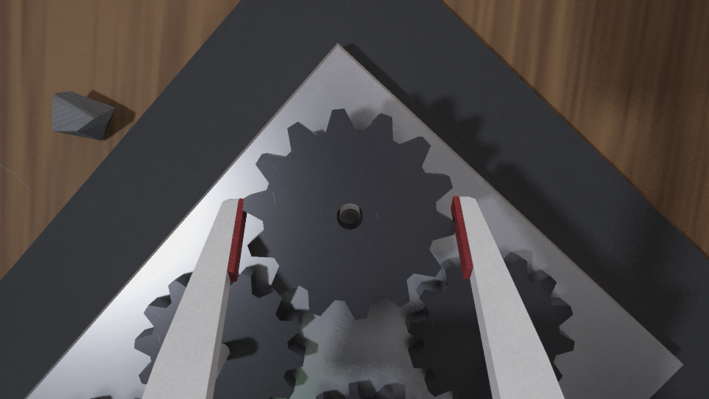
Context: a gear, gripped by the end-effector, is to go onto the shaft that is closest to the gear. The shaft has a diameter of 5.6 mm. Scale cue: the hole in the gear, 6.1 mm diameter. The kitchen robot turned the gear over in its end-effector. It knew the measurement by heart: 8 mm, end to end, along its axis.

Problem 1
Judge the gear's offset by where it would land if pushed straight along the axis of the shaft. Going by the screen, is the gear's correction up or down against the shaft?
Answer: The correction is down on the screen.
